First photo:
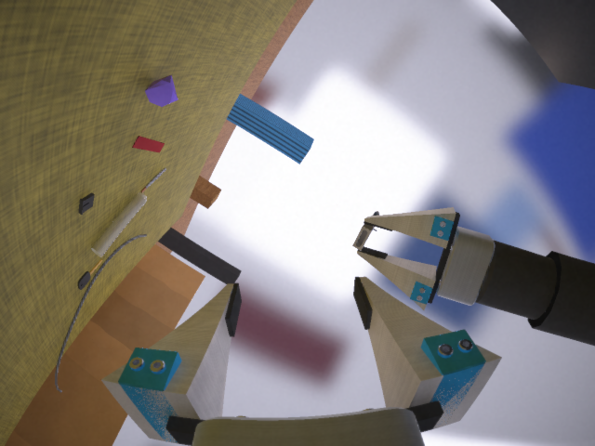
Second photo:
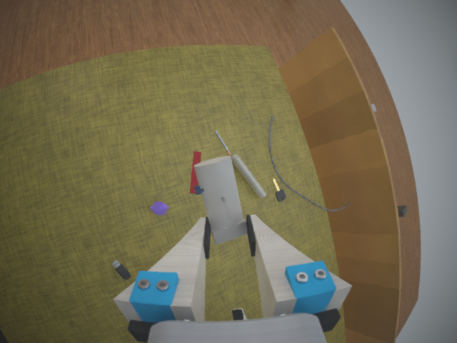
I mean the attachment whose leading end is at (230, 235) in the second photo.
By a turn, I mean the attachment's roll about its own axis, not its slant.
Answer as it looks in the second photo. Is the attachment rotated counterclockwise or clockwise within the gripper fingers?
counterclockwise

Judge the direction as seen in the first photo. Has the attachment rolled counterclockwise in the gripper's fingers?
no

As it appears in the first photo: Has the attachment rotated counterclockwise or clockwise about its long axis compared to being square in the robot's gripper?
clockwise

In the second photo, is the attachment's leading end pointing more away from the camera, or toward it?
away

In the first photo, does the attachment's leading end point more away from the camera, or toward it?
toward
